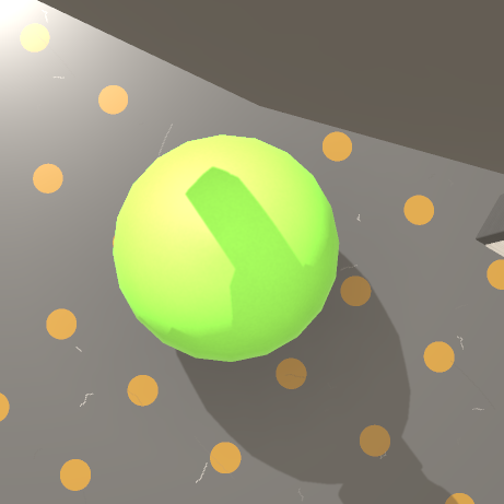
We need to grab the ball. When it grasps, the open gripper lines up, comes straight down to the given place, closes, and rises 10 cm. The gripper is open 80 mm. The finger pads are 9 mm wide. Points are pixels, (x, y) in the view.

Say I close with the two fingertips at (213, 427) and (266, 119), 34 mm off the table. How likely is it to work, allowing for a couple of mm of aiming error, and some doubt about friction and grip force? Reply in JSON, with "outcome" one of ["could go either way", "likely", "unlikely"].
{"outcome": "likely"}
